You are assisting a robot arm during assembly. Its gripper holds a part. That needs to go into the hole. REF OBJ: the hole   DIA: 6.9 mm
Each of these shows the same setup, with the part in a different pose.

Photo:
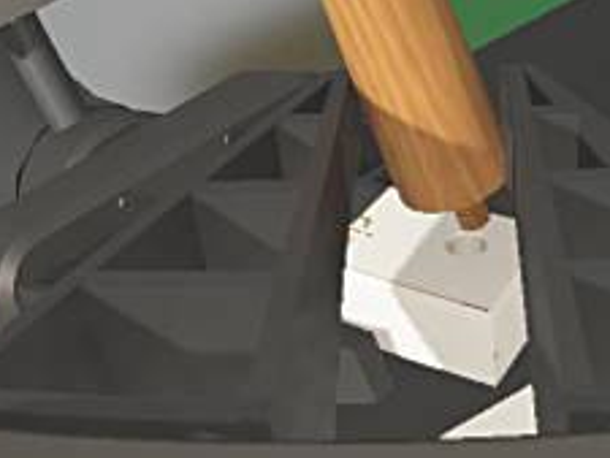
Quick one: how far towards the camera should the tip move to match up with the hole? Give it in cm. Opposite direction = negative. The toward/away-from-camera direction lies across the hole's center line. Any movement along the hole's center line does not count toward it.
+0.1

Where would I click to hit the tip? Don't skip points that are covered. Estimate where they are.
(475, 222)

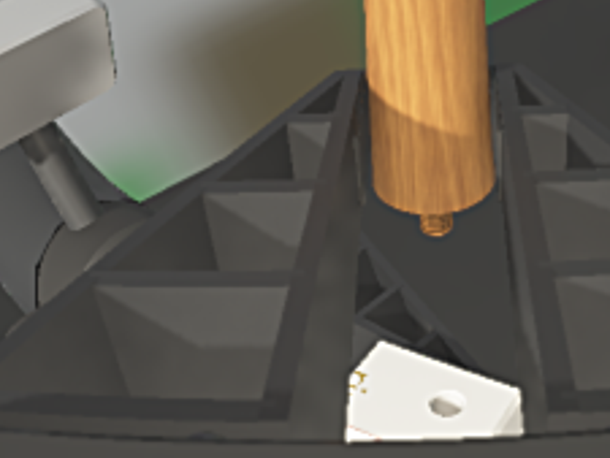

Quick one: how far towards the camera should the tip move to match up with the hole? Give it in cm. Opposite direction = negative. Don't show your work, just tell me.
0.0

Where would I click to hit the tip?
(436, 226)

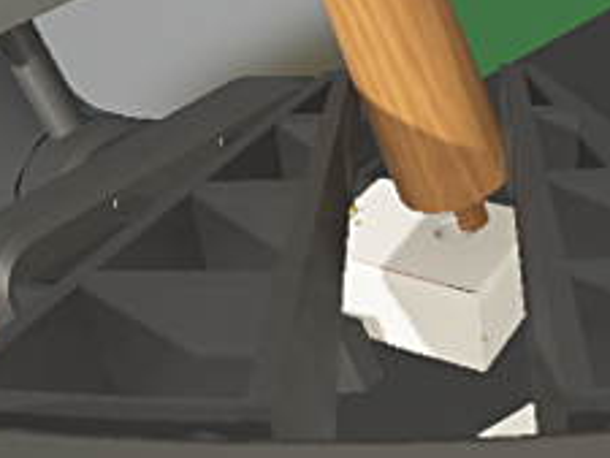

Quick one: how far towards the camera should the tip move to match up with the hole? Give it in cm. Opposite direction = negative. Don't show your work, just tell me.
0.0

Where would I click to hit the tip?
(475, 222)

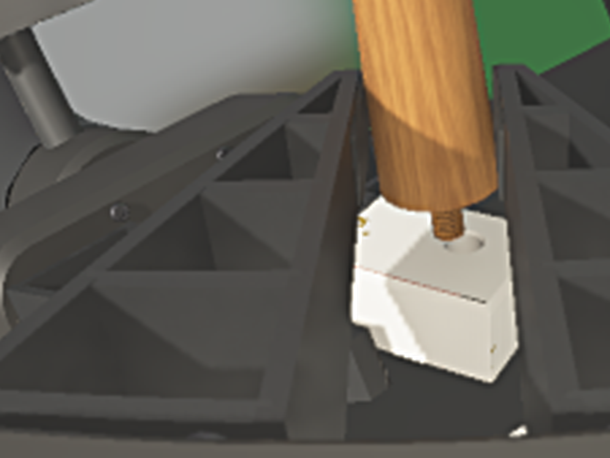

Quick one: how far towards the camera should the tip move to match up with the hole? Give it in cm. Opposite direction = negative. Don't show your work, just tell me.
-0.1

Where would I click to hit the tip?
(449, 233)

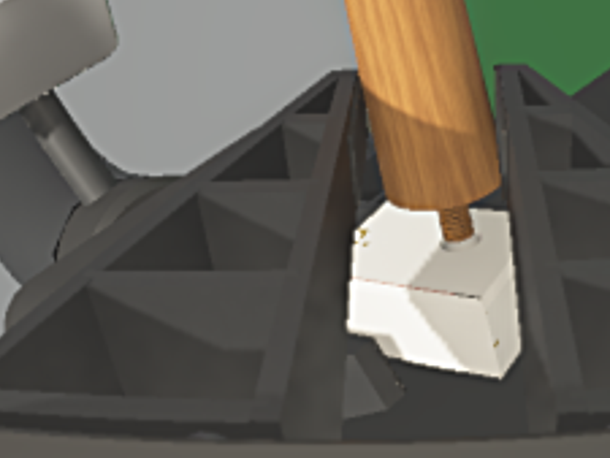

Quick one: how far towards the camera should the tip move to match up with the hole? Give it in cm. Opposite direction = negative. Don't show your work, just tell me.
-0.1

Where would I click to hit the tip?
(458, 235)

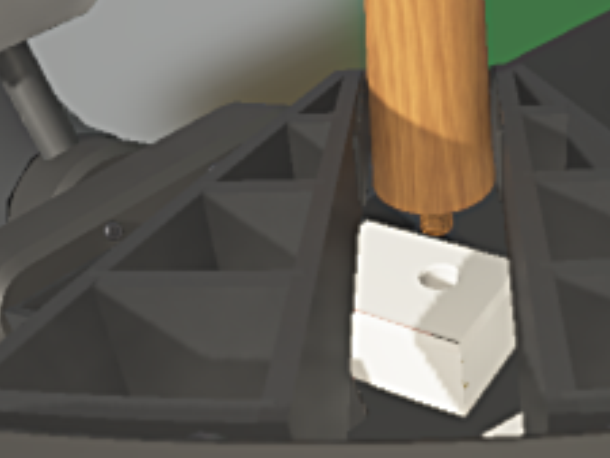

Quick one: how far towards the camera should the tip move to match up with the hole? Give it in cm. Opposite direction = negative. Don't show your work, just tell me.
+0.2

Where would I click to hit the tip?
(436, 226)

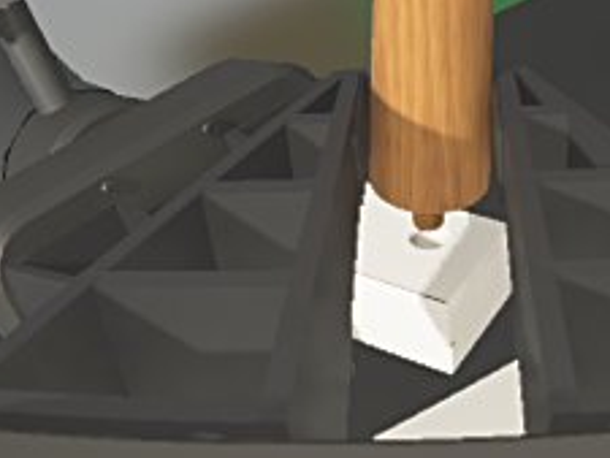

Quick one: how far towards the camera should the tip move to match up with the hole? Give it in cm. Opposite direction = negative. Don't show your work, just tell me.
-0.5

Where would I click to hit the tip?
(428, 222)

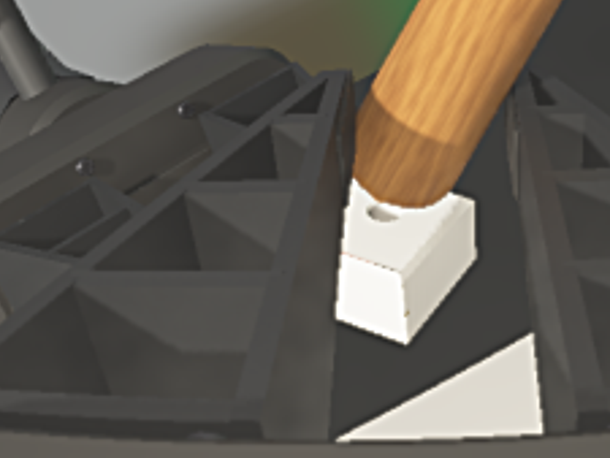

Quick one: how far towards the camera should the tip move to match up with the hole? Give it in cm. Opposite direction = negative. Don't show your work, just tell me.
-0.4

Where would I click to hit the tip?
(381, 191)
